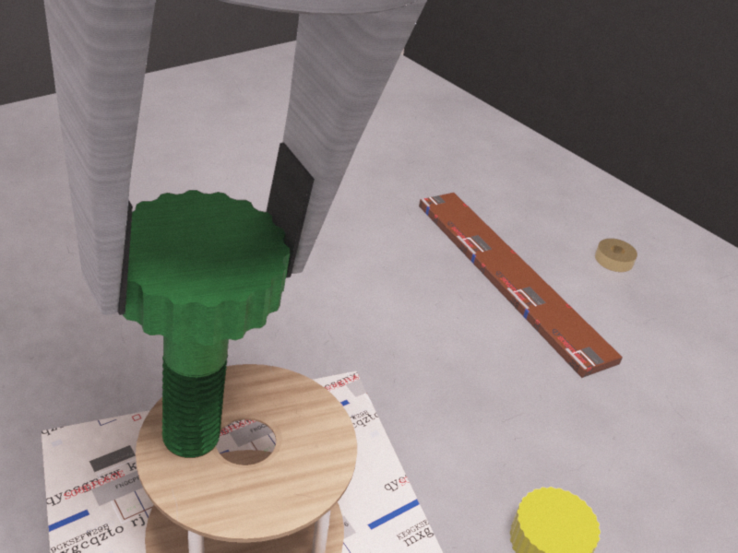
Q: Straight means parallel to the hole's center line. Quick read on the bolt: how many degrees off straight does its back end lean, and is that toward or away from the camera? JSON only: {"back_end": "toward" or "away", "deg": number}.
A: {"back_end": "toward", "deg": 4}
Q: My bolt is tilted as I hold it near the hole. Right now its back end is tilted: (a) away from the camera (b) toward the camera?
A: b
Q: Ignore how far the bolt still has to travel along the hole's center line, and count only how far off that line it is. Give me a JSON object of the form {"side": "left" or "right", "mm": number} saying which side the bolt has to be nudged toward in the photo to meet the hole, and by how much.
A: {"side": "right", "mm": 19}
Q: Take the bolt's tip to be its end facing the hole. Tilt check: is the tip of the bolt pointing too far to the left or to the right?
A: left
